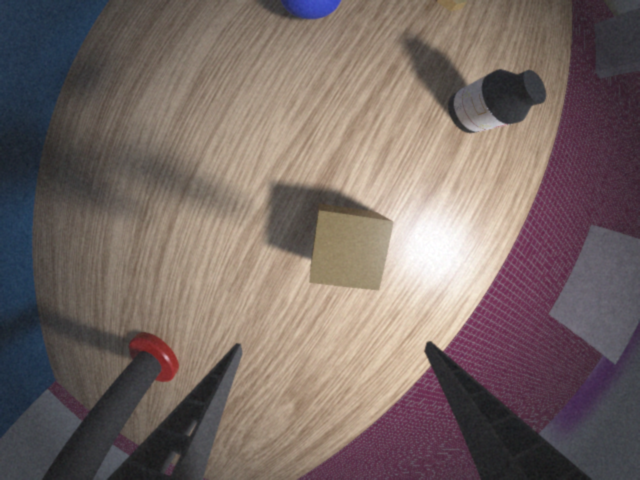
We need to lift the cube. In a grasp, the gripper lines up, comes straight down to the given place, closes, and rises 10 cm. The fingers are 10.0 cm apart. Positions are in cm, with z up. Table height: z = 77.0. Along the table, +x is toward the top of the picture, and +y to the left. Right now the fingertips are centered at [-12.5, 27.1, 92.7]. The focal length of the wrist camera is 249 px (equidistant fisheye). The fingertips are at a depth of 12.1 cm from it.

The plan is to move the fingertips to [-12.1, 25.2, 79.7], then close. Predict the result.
It's held firmly, and lifts cleanly.

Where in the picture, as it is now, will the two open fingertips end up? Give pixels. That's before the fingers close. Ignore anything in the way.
[296, 263] and [394, 264]

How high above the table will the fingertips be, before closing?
2.7 cm
